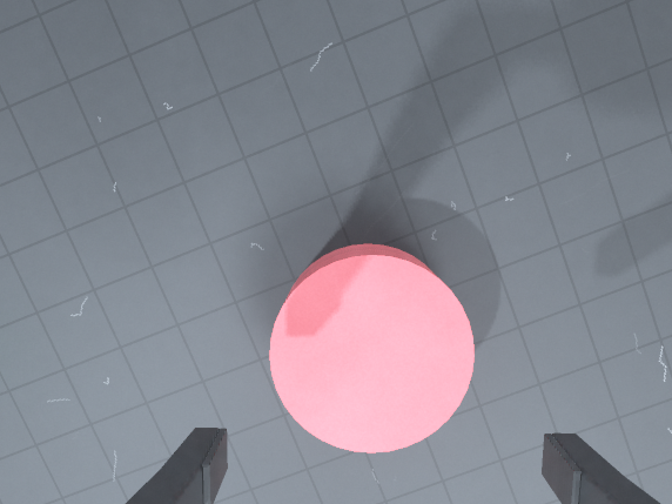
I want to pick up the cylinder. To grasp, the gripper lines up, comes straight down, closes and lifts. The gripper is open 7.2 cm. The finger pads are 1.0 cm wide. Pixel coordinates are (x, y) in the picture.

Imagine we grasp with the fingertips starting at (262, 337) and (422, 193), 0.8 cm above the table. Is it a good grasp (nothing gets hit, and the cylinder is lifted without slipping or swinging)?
No
